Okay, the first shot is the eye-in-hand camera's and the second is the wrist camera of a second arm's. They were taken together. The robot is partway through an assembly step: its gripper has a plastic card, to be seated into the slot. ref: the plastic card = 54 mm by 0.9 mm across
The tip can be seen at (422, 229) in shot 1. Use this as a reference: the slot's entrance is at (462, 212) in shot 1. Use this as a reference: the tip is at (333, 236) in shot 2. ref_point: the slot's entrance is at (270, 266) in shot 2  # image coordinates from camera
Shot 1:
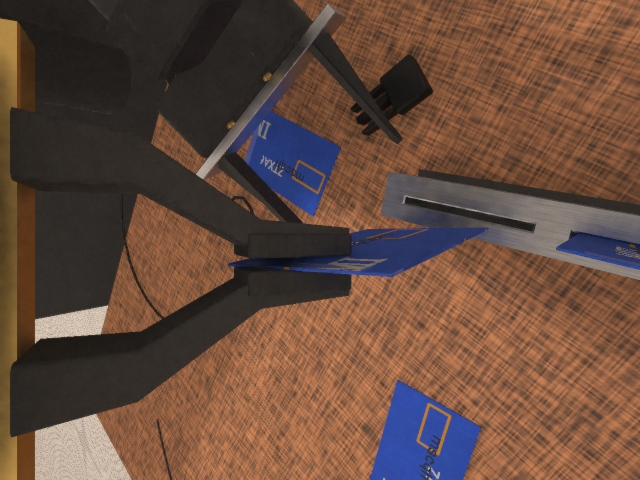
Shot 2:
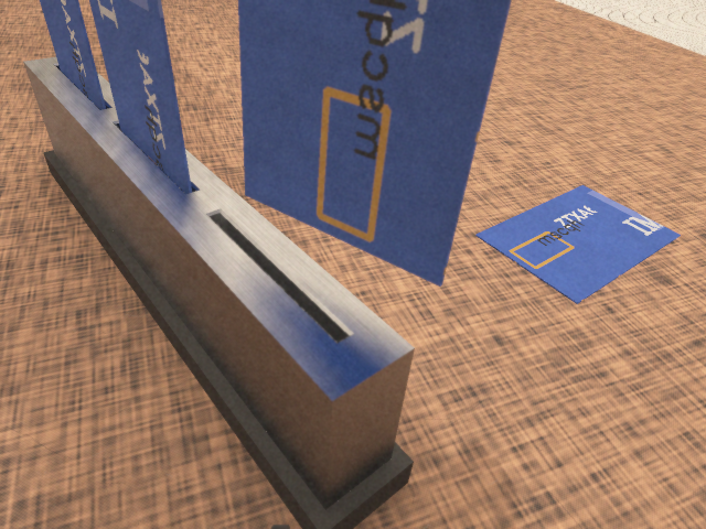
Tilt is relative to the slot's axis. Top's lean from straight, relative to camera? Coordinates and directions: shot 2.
4° away from the camera.
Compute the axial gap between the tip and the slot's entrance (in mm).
12 mm
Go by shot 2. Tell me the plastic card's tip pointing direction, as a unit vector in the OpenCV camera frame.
[-0.09, 0.81, 0.57]
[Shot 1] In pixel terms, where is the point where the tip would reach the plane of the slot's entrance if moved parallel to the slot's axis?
(433, 228)
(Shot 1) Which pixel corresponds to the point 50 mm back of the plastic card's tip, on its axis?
(365, 247)
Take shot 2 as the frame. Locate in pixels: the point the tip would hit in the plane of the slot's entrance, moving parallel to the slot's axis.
(331, 276)
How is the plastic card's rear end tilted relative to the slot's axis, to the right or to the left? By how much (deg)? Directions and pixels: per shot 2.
Right, 2°
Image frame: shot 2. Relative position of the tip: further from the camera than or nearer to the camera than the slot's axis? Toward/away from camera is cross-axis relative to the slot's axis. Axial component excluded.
Nearer
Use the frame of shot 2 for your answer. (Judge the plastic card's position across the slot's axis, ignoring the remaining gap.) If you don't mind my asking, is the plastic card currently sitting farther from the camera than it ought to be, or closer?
closer
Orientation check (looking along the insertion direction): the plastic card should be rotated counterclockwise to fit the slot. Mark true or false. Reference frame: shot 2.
False
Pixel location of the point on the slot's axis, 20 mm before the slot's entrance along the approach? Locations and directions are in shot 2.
(266, 194)
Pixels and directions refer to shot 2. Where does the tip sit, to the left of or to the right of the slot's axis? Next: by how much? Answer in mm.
Right, 15 mm
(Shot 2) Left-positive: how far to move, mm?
15 mm
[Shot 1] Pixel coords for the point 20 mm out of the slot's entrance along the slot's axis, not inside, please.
(446, 213)
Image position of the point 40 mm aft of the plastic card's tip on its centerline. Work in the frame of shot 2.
(349, 44)
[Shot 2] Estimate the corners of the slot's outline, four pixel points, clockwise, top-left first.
(208, 214), (219, 210), (349, 333), (337, 340)
